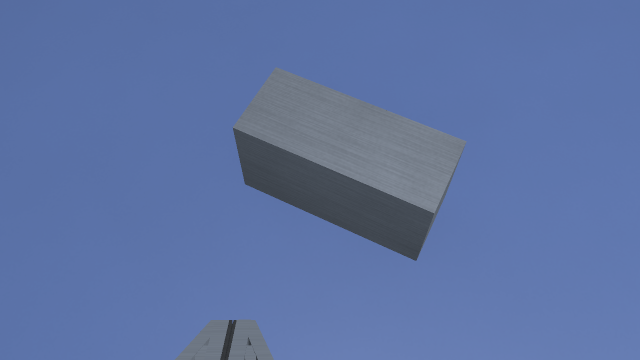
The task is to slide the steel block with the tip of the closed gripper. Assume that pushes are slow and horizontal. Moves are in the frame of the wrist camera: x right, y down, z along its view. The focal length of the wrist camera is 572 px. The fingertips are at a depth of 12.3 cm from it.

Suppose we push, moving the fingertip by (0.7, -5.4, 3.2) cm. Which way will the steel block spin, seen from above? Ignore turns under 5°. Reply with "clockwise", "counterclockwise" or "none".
clockwise
